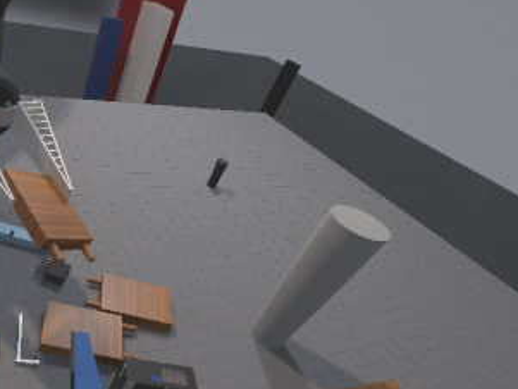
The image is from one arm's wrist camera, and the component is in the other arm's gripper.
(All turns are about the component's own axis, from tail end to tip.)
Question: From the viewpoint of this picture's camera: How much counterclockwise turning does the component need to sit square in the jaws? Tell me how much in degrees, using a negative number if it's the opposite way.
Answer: 19
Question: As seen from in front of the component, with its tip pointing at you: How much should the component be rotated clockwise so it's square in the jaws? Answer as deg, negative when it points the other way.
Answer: -19
